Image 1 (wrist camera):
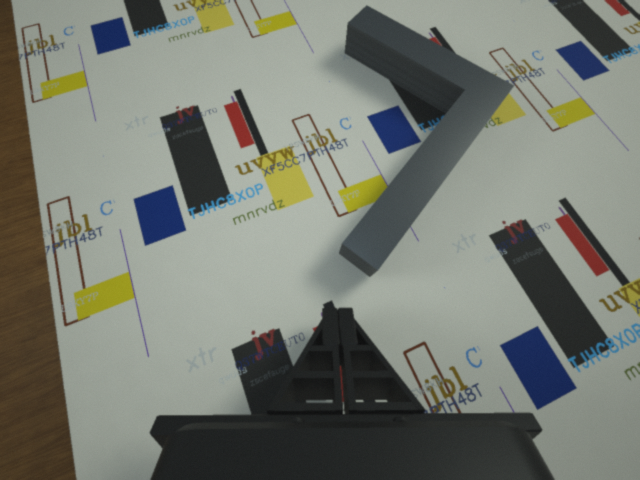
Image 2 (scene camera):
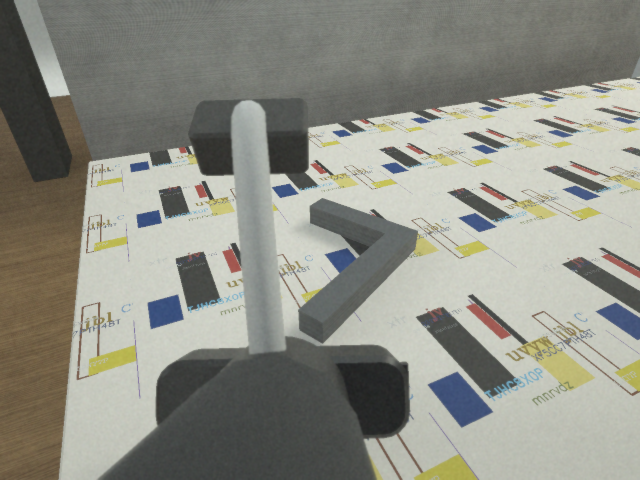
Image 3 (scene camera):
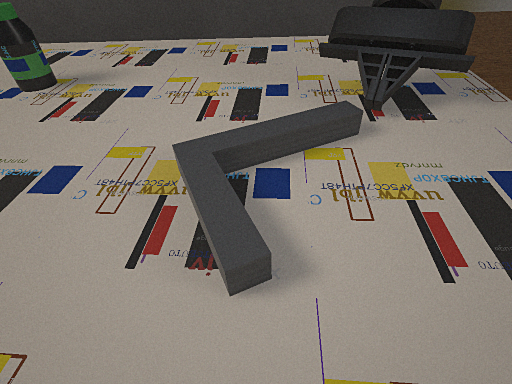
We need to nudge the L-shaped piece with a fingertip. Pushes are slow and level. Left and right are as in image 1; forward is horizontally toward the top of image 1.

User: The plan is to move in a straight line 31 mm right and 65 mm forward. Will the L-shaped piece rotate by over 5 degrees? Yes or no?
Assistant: No

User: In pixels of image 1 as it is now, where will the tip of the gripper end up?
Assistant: (387, 203)

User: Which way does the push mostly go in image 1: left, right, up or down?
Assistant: up

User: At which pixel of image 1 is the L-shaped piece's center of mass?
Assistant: (420, 122)
